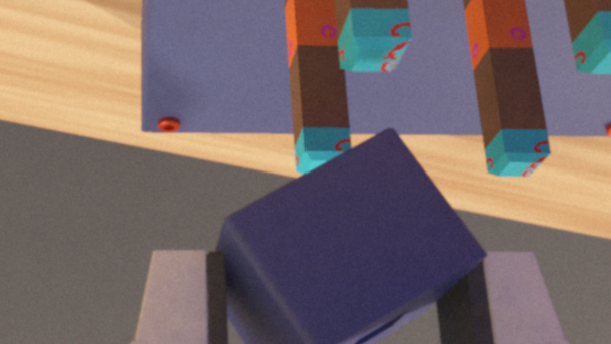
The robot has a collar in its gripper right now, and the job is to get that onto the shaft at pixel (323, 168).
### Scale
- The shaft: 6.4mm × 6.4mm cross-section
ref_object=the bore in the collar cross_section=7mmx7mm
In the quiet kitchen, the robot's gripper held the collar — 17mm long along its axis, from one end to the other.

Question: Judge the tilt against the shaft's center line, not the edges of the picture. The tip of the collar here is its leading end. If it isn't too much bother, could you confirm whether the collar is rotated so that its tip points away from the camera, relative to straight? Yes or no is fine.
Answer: No
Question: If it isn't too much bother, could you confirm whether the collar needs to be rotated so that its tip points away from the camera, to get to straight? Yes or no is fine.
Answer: Yes
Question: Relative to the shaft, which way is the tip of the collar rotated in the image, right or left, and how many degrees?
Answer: Left, 29.4 degrees
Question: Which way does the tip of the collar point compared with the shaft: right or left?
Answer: Left
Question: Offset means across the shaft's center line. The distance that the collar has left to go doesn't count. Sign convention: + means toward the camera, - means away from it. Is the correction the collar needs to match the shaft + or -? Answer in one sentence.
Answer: The correction is -.
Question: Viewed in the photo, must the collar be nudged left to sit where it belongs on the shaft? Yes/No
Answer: No
